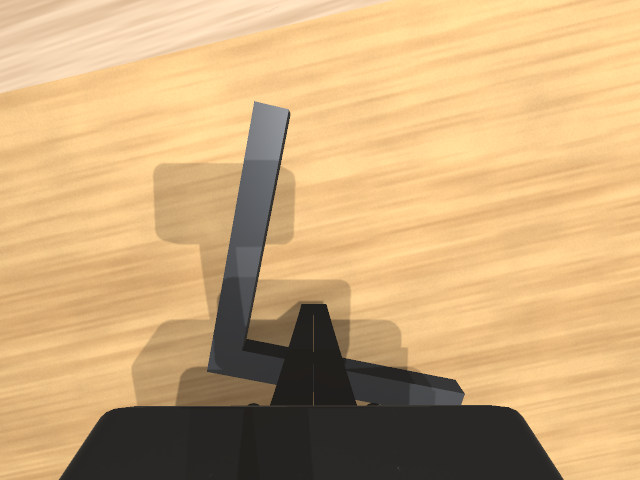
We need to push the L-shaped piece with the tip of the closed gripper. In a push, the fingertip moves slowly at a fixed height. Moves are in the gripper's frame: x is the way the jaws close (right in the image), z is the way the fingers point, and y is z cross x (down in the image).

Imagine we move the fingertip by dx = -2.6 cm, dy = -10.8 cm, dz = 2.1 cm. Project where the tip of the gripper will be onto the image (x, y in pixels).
(255, 81)

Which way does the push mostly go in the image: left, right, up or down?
up

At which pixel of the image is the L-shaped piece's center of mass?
(298, 311)

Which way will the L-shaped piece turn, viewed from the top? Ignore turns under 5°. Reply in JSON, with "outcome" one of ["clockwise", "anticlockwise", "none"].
{"outcome": "anticlockwise"}
